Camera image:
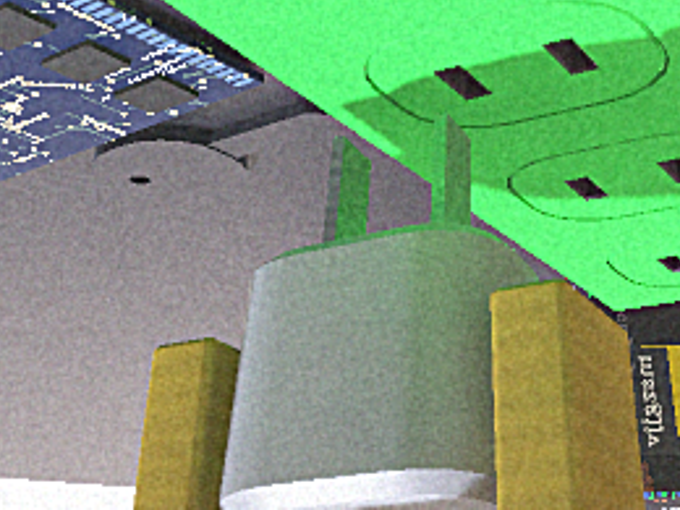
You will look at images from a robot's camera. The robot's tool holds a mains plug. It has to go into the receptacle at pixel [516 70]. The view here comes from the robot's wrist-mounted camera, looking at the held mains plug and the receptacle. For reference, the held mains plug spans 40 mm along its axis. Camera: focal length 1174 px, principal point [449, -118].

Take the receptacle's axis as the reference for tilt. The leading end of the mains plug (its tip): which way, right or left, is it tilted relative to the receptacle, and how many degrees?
Right, 2°

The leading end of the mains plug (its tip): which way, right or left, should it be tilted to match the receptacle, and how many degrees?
Left, 2°

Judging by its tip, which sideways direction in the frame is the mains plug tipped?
Right

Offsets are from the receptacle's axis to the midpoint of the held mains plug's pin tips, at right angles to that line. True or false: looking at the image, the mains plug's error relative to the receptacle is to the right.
False

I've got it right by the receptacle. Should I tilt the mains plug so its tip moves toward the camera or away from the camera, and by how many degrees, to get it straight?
Tip toward the camera, 7°

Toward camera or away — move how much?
9.9 mm toward the camera.
